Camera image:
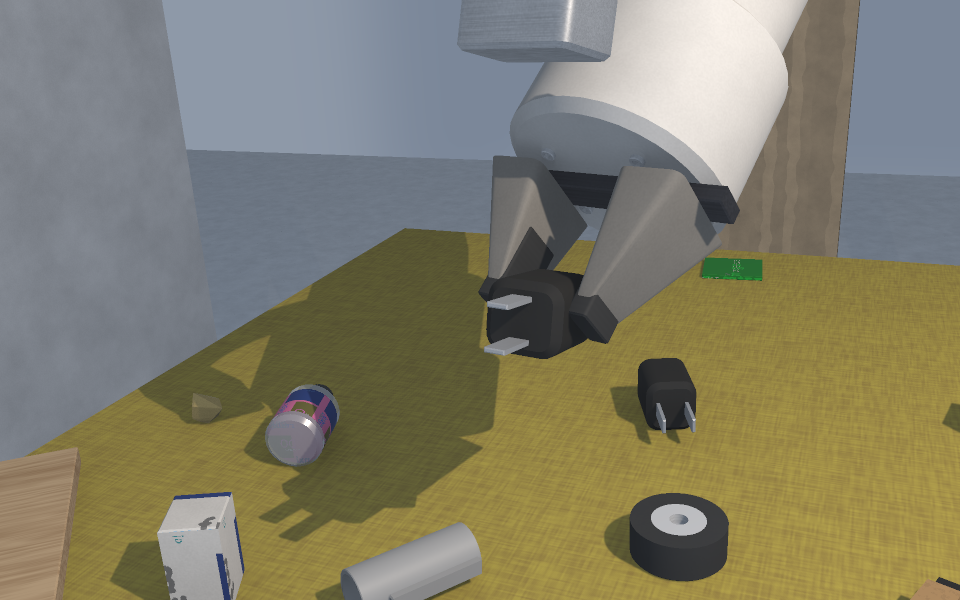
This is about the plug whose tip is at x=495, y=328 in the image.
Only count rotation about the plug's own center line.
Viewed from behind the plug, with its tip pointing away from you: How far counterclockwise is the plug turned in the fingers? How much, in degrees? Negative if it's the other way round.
0
